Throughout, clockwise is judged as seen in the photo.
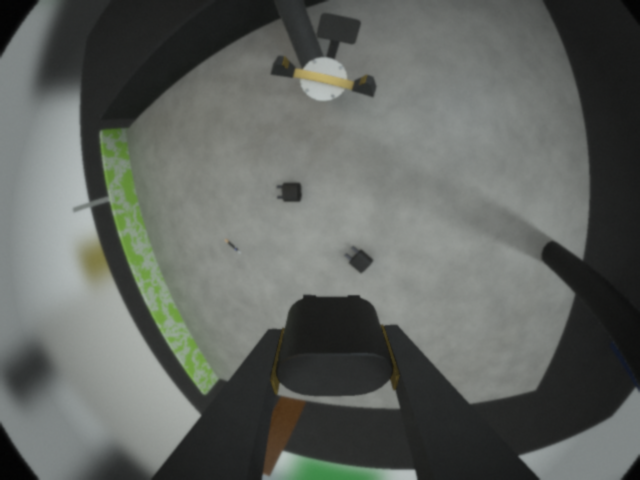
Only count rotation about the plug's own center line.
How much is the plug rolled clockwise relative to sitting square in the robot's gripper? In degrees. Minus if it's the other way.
+3
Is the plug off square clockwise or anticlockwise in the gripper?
clockwise
